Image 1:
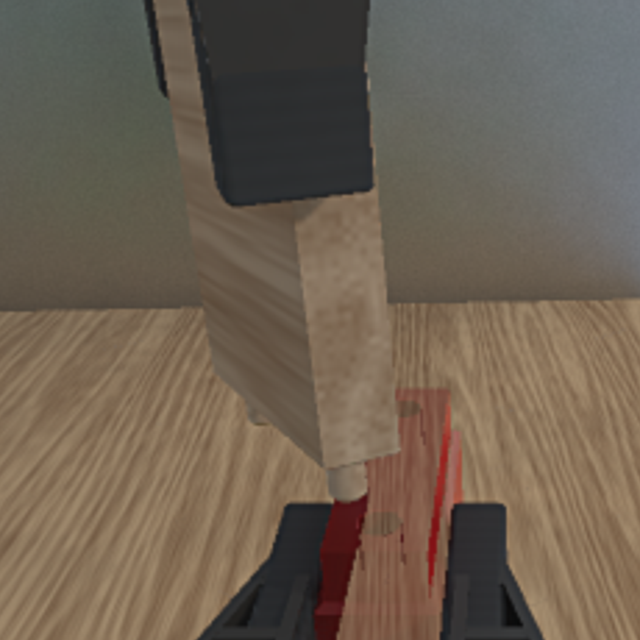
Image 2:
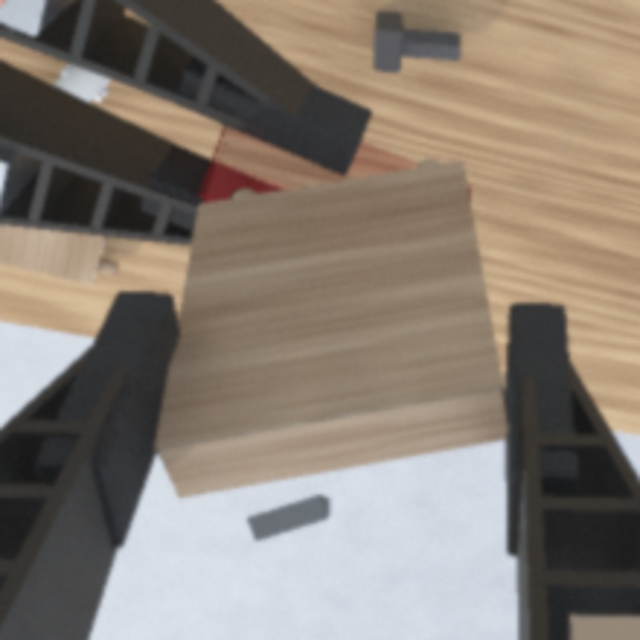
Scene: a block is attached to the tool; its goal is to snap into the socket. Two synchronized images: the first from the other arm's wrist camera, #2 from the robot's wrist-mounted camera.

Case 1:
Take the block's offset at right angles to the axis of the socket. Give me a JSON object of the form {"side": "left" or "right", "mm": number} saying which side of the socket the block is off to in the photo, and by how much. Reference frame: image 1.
{"side": "left", "mm": 12.7}
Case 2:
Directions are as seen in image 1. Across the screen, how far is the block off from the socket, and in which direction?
12.7 mm to the left
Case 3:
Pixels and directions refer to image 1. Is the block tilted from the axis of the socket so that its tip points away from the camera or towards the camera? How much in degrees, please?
7 degrees towards
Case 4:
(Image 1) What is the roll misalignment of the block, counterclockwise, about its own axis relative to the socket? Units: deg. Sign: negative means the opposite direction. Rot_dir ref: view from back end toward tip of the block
32
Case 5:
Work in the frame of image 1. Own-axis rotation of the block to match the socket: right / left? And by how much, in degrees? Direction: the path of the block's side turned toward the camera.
32 degrees left
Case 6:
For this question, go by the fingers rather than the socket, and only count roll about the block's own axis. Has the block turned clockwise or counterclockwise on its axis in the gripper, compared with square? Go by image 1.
counterclockwise
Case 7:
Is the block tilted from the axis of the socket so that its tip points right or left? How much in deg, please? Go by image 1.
0 degrees
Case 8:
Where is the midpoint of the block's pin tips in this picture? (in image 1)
[303, 455]
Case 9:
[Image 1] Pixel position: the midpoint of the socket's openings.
[392, 459]
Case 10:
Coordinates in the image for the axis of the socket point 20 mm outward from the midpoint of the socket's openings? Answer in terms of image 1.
[383, 333]
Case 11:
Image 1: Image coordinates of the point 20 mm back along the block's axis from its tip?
[285, 319]
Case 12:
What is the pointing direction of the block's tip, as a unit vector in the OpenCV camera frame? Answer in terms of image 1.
[0.03, 0.91, 0.42]
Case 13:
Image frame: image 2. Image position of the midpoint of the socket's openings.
[329, 234]
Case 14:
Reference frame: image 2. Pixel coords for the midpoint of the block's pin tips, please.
[337, 184]
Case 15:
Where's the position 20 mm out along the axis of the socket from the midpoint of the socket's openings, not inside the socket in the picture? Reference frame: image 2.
[315, 299]
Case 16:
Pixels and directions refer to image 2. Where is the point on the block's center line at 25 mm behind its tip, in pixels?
[338, 267]
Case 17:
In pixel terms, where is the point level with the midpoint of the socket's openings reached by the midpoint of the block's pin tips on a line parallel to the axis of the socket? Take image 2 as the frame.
[339, 177]
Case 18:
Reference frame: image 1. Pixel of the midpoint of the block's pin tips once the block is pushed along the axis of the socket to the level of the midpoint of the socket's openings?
[305, 469]
